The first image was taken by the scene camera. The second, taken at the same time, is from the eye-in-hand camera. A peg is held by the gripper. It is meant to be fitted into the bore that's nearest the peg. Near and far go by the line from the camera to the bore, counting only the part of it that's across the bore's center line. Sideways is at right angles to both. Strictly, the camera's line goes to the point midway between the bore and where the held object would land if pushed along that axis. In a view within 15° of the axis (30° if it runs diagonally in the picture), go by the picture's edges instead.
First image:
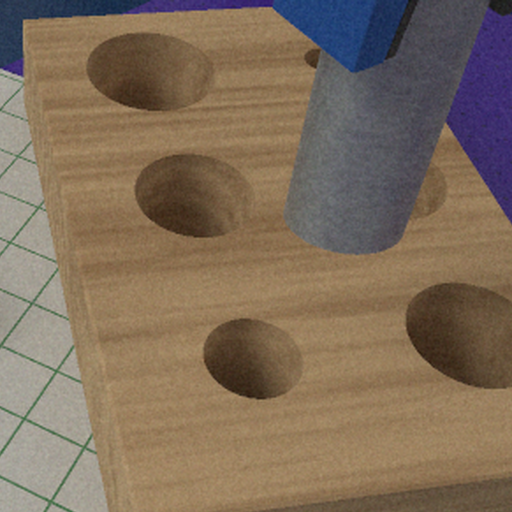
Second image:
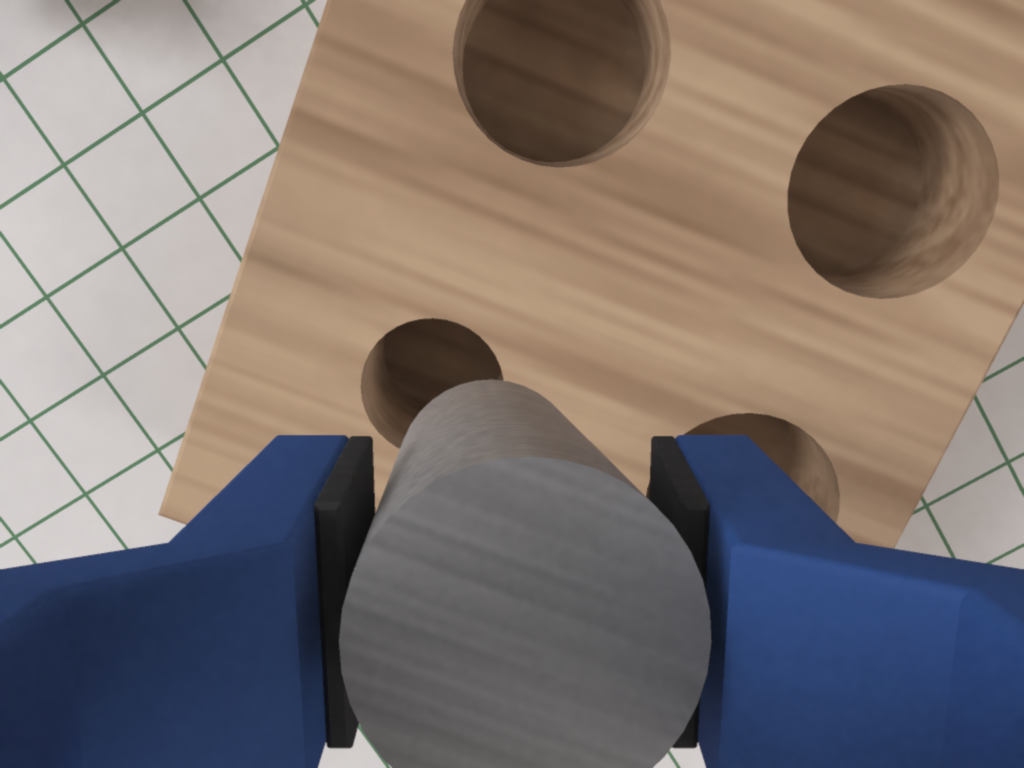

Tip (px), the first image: [343, 219]
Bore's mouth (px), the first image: [253, 357]
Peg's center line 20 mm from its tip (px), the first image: [367, 139]
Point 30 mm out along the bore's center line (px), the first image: [281, 284]
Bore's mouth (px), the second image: [432, 388]
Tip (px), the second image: [490, 471]
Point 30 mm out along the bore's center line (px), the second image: [418, 434]
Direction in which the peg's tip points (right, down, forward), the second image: [-0.06, -0.08, 1.00]
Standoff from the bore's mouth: 46 mm
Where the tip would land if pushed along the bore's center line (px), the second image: [495, 392]
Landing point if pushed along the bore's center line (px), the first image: [288, 342]
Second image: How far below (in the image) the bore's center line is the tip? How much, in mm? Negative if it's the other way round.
+1
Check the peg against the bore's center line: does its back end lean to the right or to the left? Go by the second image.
Right
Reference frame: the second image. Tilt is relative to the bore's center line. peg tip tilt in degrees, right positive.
-3
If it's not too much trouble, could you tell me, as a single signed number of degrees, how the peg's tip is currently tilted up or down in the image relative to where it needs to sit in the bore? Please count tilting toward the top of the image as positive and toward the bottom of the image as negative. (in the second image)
-10°
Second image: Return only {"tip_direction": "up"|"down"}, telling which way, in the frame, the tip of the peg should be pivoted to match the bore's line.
{"tip_direction": "up"}
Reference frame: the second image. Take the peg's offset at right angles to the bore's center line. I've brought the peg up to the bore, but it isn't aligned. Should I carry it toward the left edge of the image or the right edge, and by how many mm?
The left edge, 12 mm
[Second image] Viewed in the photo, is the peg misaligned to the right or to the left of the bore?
Right
